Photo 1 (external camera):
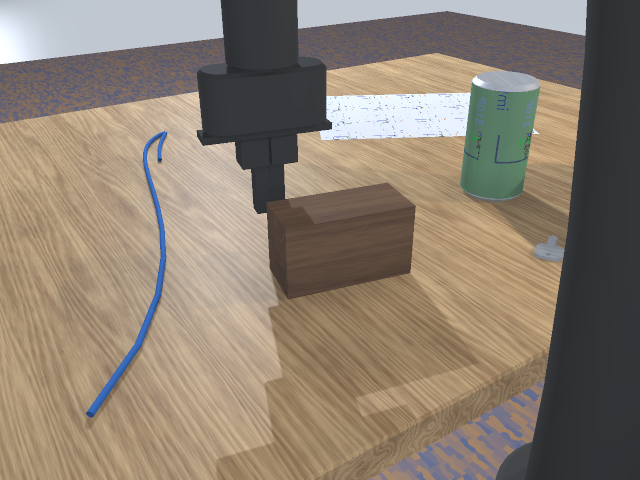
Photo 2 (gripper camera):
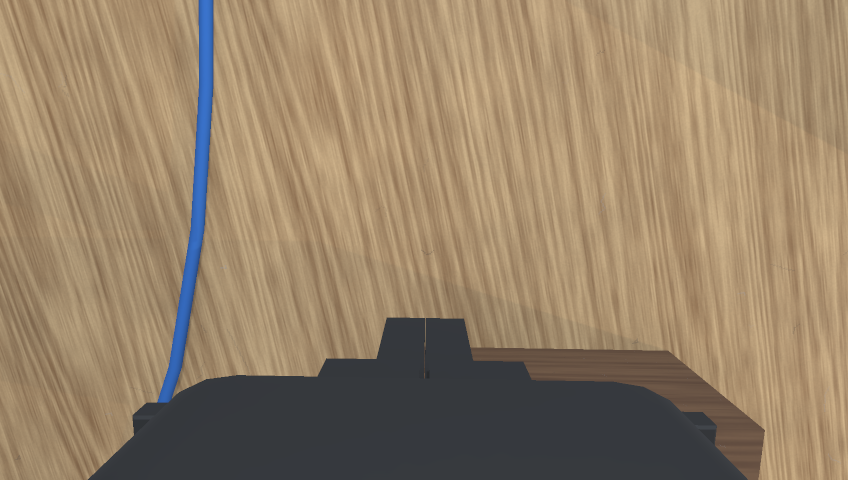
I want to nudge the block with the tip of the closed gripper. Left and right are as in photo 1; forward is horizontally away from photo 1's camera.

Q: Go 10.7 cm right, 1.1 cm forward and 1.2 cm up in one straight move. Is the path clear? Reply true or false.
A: false
